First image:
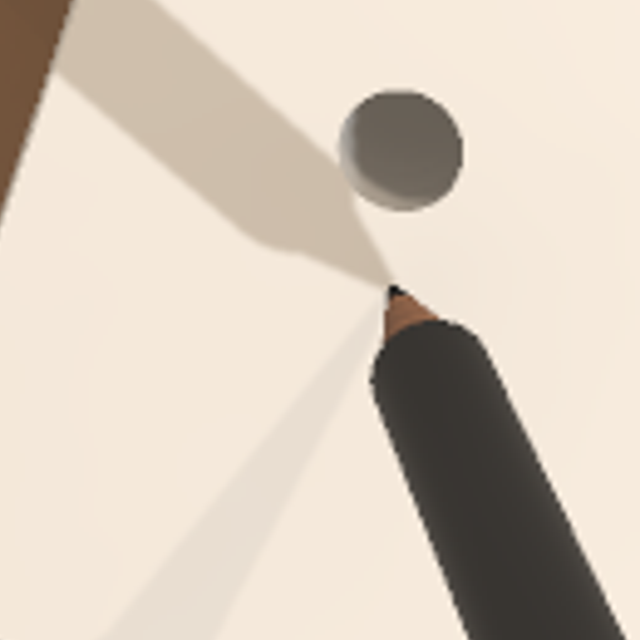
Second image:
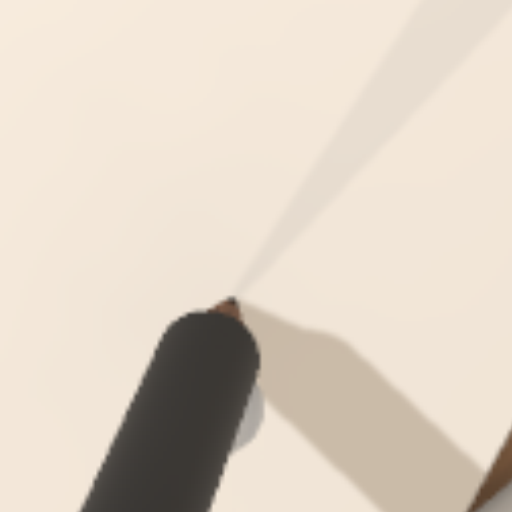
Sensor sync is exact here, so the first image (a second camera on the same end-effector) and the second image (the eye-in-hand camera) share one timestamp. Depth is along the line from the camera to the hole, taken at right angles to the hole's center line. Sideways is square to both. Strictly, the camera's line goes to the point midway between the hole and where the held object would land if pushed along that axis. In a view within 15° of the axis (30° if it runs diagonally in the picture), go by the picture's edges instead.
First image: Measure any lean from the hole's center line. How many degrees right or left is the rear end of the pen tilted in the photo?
15° right.
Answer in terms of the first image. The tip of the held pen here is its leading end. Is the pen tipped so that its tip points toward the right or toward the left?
Its tip points toward the left.
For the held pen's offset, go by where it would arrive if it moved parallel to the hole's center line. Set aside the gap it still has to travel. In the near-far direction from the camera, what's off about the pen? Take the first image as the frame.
It's too far from the camera.
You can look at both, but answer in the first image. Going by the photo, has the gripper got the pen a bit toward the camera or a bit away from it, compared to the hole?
A bit away from the camera, 8.4 mm.
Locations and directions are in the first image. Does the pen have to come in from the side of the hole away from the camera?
Yes
